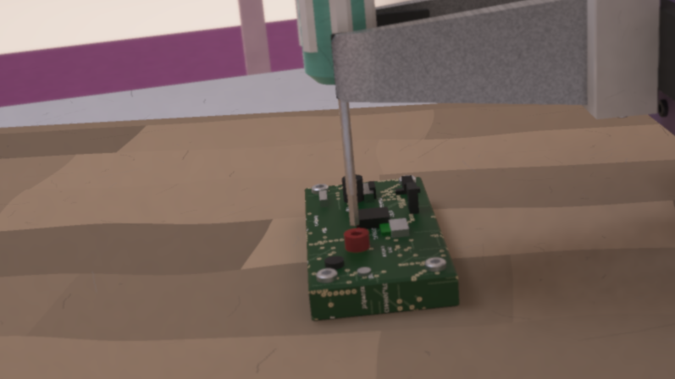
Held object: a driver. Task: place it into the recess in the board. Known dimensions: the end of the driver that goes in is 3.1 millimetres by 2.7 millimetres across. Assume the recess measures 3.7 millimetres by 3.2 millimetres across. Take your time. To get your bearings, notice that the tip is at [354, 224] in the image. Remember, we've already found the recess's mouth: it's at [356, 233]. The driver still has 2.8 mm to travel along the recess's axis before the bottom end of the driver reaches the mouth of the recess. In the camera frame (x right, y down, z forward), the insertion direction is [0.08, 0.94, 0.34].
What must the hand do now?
It's lined up and straight, so push it straight in.
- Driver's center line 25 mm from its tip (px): [347, 144]
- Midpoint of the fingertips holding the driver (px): [331, 57]
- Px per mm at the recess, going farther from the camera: 1.3
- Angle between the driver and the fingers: 90 deg
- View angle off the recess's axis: 67 deg
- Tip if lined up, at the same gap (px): [355, 224]
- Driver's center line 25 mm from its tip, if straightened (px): [347, 144]
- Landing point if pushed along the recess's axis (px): [355, 233]
